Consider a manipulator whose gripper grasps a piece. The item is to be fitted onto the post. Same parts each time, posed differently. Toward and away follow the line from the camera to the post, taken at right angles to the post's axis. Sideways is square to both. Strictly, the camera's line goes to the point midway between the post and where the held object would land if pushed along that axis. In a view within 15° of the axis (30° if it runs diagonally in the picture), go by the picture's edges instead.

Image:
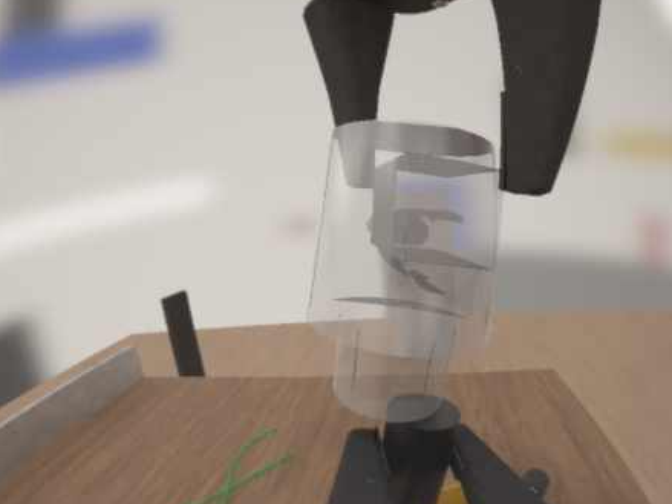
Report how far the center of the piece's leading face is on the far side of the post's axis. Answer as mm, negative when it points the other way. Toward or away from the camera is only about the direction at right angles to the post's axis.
+5.1

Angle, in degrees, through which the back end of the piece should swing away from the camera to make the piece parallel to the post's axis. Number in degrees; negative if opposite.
+3

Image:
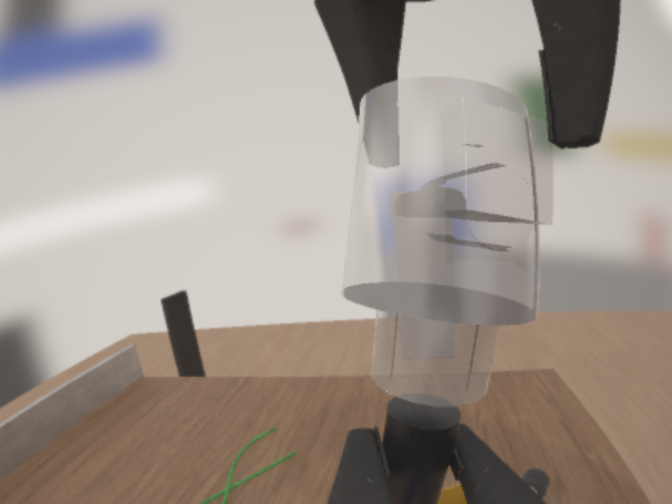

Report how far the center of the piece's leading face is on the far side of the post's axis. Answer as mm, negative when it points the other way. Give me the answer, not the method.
0.0

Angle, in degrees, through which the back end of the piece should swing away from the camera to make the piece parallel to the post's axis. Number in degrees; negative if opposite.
0

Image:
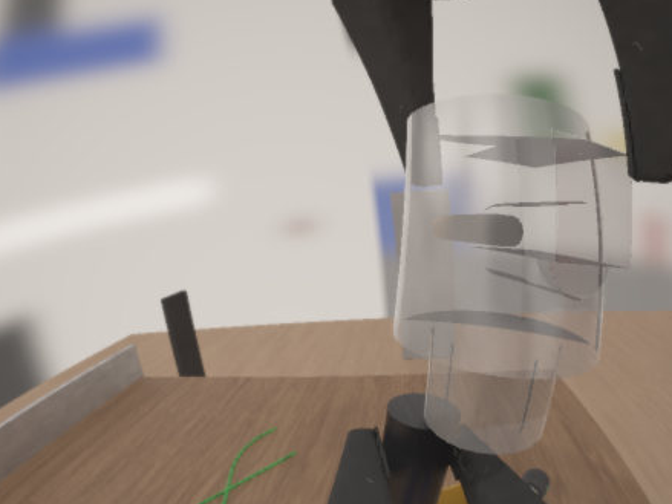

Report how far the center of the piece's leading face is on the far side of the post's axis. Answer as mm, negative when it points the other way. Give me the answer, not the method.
-4.9

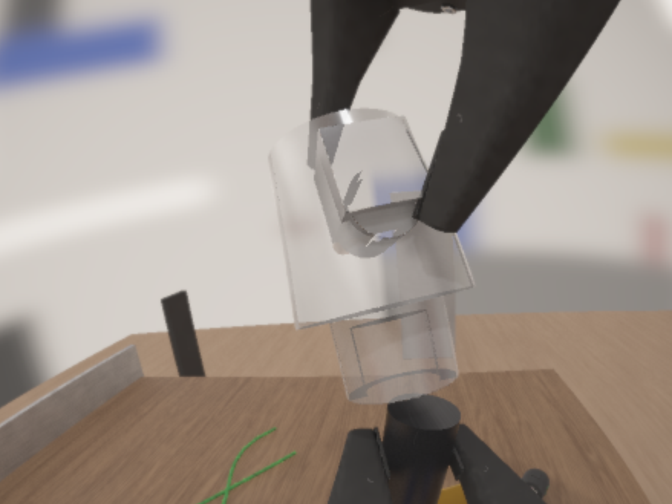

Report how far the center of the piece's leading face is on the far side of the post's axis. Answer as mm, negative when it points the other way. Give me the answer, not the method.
+1.5

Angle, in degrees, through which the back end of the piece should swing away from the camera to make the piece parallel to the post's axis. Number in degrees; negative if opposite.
-8

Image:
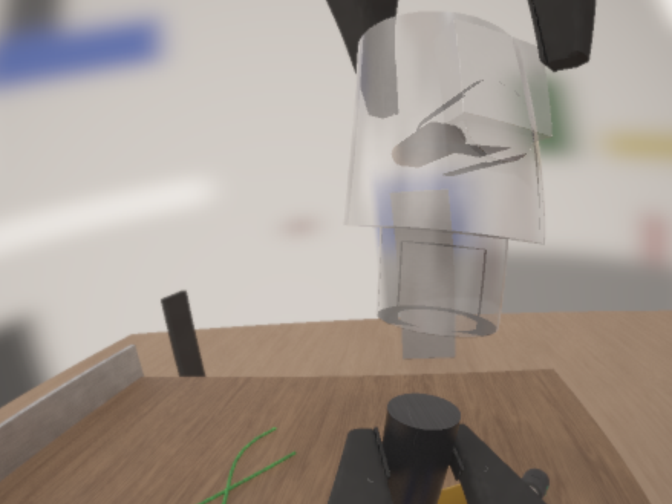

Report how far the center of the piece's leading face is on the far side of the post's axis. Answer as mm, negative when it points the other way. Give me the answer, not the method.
0.0

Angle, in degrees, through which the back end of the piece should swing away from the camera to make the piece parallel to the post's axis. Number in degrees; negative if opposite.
0

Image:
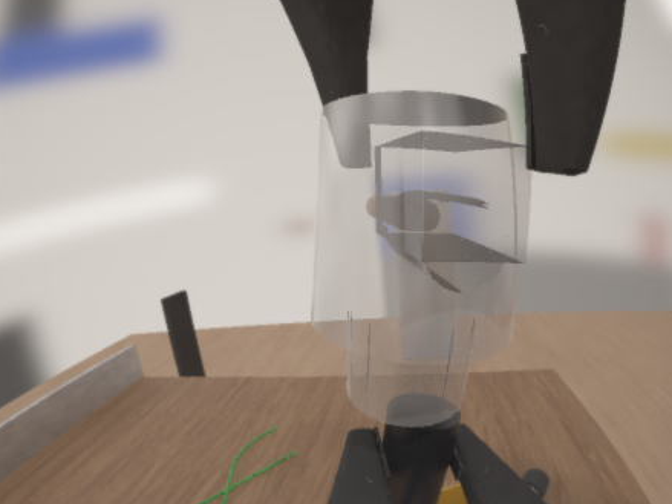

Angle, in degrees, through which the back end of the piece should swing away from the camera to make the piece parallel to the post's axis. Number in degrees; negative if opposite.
+8
